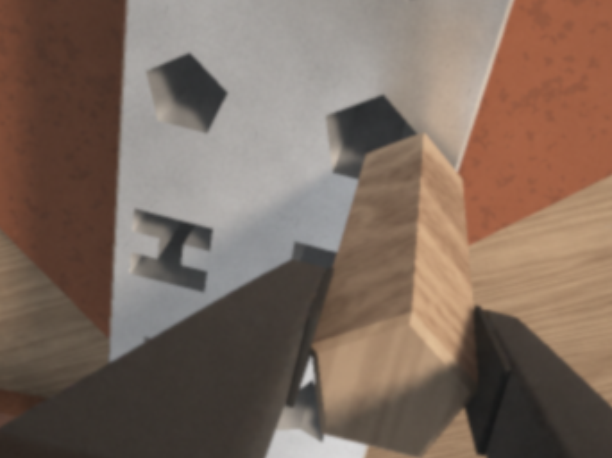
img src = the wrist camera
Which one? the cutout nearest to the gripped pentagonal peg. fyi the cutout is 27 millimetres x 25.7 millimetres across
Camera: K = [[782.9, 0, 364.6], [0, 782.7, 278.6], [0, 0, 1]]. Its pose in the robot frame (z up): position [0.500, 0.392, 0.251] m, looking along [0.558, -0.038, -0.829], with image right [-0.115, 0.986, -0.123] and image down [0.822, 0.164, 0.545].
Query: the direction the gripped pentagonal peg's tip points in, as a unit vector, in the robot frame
[0.14, -0.02, -0.99]
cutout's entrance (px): [371, 143]
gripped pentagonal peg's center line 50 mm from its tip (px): [402, 253]

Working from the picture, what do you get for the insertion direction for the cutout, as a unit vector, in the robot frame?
[0.00, 0.00, -1.00]
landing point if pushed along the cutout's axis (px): [411, 173]
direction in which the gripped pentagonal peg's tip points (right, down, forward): [0.08, -0.43, 0.90]

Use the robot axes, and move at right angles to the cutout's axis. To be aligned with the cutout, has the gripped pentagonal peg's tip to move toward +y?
no

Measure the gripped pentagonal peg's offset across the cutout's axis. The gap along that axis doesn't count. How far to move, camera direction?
6.1 mm toward the camera.

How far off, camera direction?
6.1 mm too far from the camera.

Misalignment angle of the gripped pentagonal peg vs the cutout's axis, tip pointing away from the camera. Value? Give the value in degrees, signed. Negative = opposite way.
8

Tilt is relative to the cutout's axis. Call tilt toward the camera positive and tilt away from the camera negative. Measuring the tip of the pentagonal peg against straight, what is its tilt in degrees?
-8°

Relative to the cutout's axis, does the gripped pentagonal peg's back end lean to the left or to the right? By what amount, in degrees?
right, 1°
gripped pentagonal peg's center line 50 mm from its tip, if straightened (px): [392, 282]
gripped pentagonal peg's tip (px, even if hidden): [410, 179]
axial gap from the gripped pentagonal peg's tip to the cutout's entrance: 3.8 mm

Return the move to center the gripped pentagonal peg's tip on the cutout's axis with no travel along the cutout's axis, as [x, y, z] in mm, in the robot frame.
[-6.9, -11.9, 0.0]
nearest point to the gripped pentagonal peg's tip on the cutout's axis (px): [369, 149]

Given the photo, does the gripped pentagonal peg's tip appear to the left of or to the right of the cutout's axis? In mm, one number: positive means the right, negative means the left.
12.4

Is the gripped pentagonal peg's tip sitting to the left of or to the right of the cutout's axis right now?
right
